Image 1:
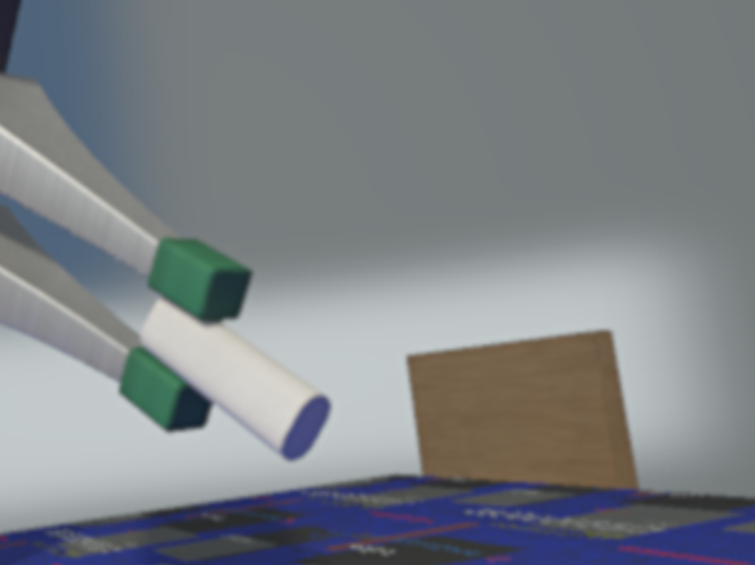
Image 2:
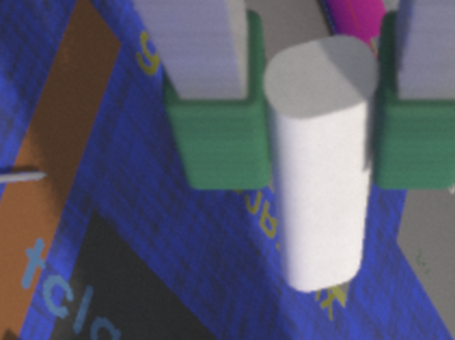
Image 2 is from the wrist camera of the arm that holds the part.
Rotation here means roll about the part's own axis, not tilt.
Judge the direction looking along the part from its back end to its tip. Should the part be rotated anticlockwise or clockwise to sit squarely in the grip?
Clockwise
